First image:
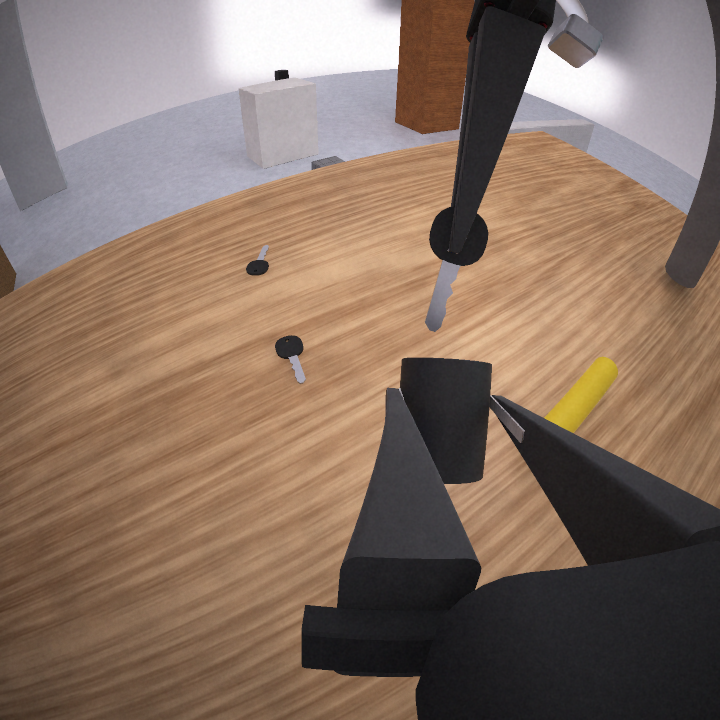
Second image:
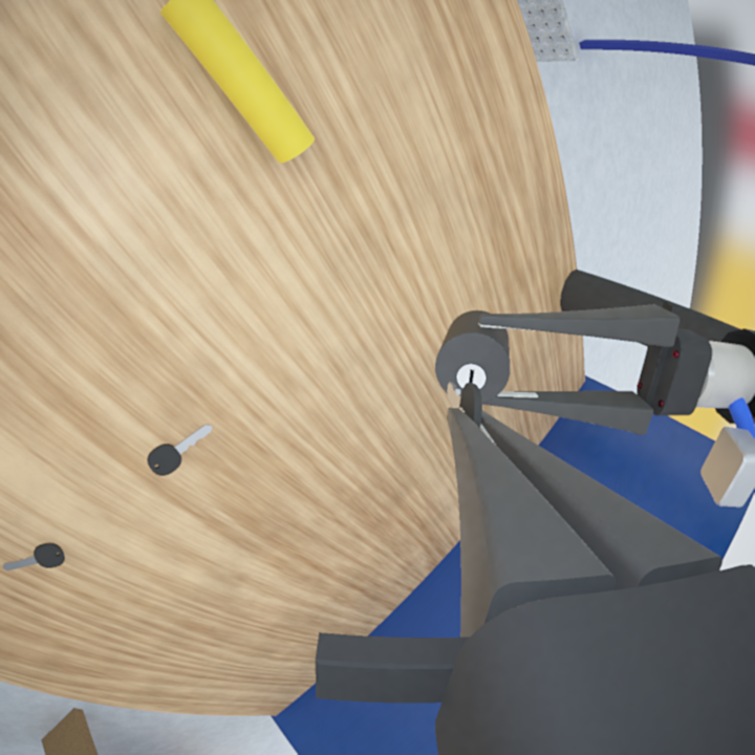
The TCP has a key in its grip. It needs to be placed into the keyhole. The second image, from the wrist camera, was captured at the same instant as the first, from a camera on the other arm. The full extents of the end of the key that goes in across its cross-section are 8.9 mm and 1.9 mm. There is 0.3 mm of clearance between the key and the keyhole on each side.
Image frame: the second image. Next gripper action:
Tilt the key's rear end 14.3° to the left and 12.5° further from the camera, pivoting on its tip. Shift the key 9.7 mm to the right and 1.8 mm nearer to the camera. Then slide it straight in.
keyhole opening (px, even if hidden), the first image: (436, 361)
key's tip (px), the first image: (431, 330)
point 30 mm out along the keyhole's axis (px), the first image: (440, 293)
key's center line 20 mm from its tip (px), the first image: (444, 289)
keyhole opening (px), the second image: (471, 377)
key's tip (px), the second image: (449, 387)
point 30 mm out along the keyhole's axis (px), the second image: (466, 402)
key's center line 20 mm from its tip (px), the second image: (456, 398)
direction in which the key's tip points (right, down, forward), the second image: [-0.01, -0.23, 0.97]
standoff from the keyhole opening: 14.4 mm
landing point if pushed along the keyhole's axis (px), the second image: (452, 376)
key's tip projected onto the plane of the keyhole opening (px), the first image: (430, 362)
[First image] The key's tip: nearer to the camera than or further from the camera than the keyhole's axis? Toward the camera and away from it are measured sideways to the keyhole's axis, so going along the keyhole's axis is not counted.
further
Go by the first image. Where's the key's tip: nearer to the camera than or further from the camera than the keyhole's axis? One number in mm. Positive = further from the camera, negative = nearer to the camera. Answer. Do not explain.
9.4
